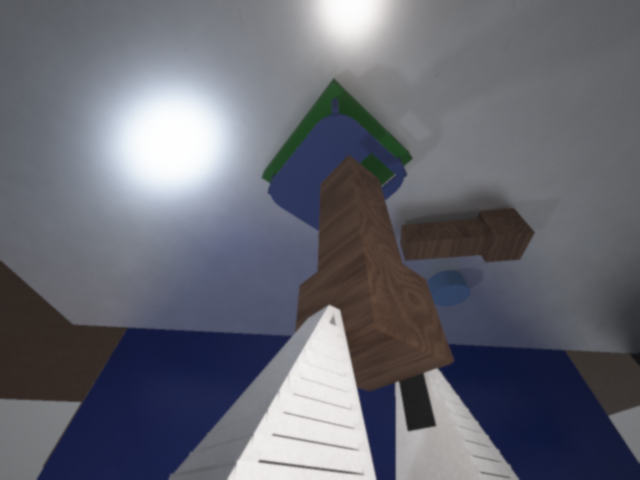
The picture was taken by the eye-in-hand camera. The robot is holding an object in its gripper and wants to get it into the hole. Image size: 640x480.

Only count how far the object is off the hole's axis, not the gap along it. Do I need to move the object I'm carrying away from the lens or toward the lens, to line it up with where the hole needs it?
I need to move it away from the lens.
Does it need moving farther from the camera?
Yes.
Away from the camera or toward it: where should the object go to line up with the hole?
Away from it
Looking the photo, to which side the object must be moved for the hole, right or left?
Right
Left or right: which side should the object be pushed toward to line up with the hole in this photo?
right
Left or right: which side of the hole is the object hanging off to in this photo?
left
